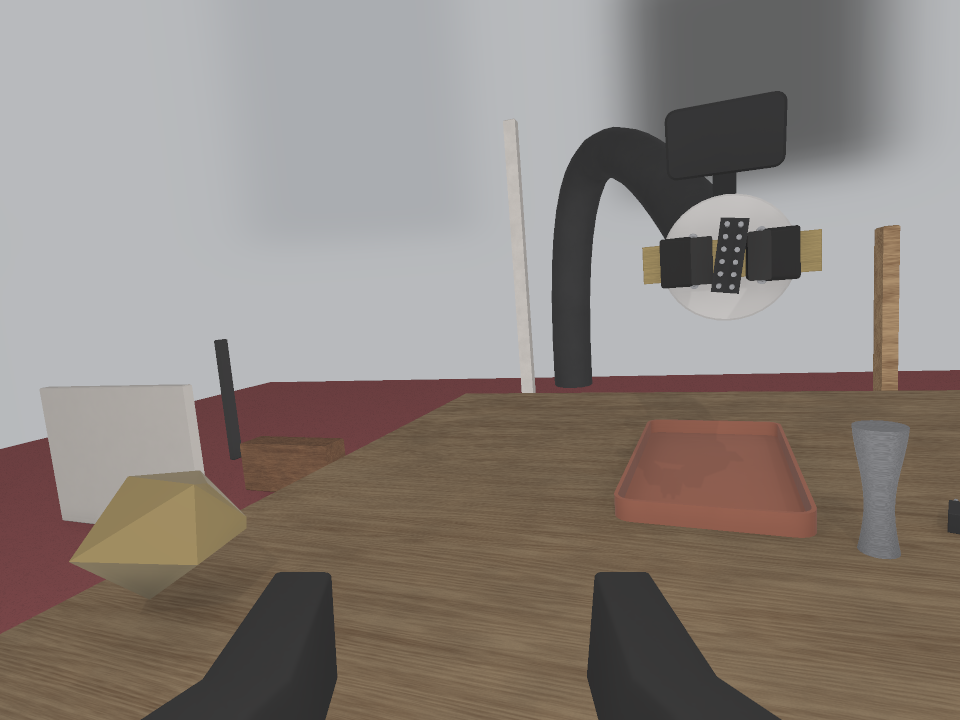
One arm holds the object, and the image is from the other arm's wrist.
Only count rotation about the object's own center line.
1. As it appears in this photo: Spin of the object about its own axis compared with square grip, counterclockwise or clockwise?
Clockwise
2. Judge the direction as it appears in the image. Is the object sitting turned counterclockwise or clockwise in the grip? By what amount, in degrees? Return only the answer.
9° clockwise
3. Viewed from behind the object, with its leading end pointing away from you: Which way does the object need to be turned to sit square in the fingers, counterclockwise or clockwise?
Clockwise
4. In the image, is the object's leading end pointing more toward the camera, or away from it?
Toward
